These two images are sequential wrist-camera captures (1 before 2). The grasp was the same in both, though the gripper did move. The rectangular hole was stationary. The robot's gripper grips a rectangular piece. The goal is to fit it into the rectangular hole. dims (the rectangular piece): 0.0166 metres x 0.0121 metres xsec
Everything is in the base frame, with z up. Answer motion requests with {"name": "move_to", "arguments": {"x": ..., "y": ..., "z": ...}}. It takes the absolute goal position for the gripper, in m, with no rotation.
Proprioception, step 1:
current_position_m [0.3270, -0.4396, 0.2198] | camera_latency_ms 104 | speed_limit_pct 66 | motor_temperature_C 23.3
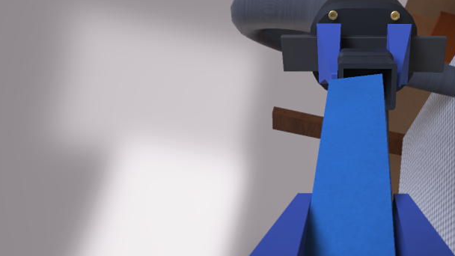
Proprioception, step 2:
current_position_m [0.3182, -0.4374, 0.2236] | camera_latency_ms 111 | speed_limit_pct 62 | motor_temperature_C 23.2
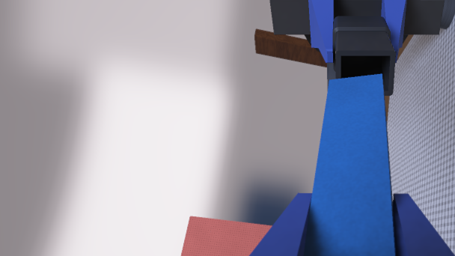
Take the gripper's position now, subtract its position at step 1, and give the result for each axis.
[-0.0088, 0.0022, 0.0038]
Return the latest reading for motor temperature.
23.2 C
